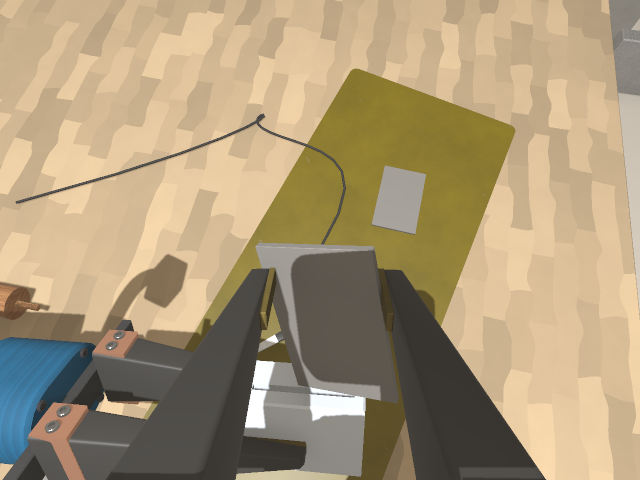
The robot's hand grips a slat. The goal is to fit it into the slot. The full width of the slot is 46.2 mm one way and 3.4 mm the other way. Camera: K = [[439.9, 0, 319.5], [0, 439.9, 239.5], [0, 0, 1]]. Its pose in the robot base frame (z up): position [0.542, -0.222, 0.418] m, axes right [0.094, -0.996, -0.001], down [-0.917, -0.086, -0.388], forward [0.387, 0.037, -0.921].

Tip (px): (346, 391)
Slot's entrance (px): (303, 390)
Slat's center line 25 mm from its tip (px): (336, 348)
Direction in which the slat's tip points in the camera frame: [0.20, 0.86, 0.47]
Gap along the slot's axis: 4.4 mm
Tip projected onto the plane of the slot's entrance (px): (346, 398)
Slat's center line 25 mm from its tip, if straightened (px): (347, 348)
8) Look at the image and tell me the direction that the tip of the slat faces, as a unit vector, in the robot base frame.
[-0.59, -0.25, -0.77]
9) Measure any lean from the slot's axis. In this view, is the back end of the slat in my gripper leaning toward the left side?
Yes
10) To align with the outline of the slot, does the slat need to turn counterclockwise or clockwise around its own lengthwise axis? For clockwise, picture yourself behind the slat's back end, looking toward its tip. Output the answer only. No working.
Counterclockwise
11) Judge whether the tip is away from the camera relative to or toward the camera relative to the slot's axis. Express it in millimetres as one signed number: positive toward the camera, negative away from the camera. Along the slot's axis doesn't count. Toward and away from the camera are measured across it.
4.4
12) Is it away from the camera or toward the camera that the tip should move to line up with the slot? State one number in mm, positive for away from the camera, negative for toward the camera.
4.4
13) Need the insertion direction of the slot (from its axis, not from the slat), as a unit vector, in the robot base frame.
[-0.60, -0.06, -0.80]
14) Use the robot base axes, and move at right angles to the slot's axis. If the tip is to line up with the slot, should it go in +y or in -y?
+y
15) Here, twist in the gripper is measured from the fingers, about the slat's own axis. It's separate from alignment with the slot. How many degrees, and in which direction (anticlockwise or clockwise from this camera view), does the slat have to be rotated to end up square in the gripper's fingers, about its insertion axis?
22°, anticlockwise
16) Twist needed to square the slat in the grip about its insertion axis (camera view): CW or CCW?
CCW
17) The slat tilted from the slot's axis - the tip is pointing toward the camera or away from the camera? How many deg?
1° toward
